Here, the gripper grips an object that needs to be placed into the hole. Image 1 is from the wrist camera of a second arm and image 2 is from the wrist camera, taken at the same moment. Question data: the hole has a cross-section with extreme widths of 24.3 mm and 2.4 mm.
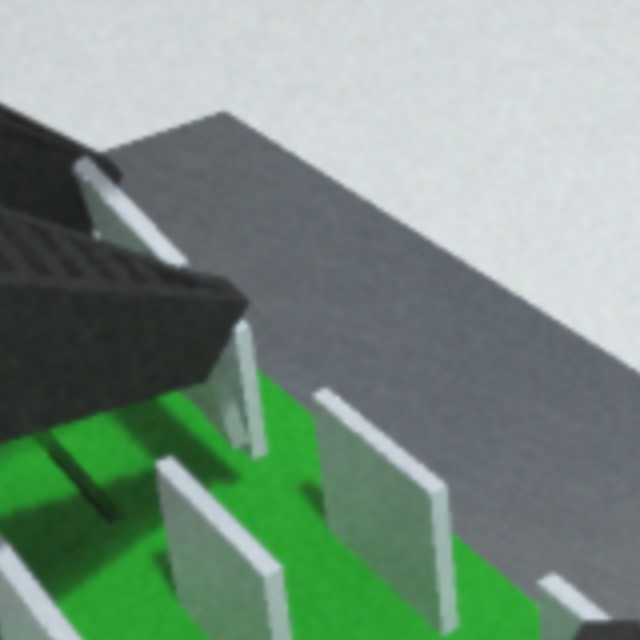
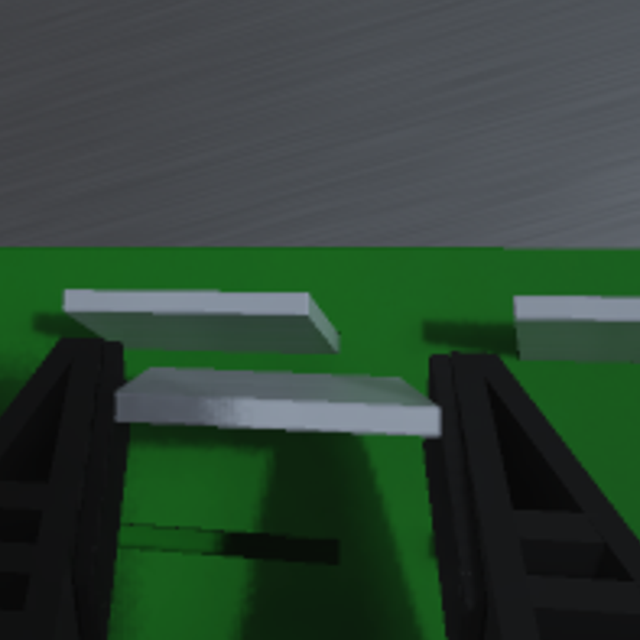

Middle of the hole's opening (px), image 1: (76, 474)
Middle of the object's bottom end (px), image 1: (192, 390)
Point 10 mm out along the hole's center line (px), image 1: (63, 409)
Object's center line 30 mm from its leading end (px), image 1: (131, 222)
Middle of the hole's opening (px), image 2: (218, 542)
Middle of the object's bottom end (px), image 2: (273, 383)
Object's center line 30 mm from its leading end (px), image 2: (273, 412)
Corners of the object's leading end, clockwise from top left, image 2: (151, 366), (399, 377), (400, 399), (150, 388)
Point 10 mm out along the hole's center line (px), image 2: (195, 536)
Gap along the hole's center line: 1.0 cm
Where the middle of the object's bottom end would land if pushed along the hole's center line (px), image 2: (291, 398)
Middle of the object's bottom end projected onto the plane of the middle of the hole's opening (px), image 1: (202, 456)

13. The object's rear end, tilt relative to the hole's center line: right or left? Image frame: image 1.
Left

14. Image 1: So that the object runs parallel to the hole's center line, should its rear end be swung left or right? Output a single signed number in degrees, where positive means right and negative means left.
8

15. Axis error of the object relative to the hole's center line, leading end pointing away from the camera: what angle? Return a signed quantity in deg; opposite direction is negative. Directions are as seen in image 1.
14

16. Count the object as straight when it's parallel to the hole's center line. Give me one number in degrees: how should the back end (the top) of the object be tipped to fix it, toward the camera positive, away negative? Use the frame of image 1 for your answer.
-14°
